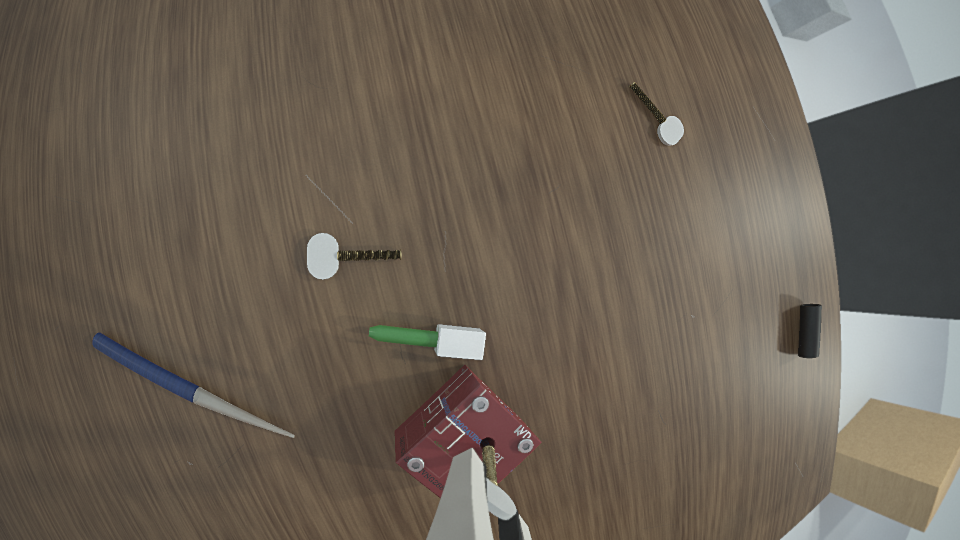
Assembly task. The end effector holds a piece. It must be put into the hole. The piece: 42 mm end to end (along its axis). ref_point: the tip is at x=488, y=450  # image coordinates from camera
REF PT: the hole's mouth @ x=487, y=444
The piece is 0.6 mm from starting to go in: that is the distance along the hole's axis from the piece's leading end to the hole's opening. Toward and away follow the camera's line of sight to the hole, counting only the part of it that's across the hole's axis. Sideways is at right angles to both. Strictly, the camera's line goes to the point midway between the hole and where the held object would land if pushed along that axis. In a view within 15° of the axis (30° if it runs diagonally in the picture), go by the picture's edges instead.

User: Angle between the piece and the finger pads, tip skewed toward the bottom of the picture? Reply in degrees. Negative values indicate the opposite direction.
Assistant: 0
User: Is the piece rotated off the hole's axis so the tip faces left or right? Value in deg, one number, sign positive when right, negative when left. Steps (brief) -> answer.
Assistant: Tip at x=488, y=450
30 mm back along its center line: x=490, y=489
If it were straight, that would be at x=508, y=487
The difference has a component of 17.2 px left
At about 3.02 px/mm, that's 17.2 / 3.02 = 5.7 mm
Its tail end leans asin(5.7 / 30) = 11° that way, so its tip points right
Final answer: 11
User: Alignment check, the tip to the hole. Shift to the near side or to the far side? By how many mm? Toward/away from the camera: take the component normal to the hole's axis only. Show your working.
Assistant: Tip at x=488, y=450, hole at x=487, y=444
Gap along the axis ≈ 0.6 mm
Pushed straight in, it lands at x=488, y=450
Its miss has a component of 5.4 px to the far side
Scale that way ≈ 2.17 px/mm
Offset = 5.4 / 2.17 = 2.5 mm
Final answer: near side, 2.5 mm
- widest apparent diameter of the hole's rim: 15 px
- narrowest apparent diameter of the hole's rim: 13 px
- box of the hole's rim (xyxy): [480, 437, 494, 451]
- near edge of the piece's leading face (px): x=485, y=445
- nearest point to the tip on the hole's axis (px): x=487, y=445
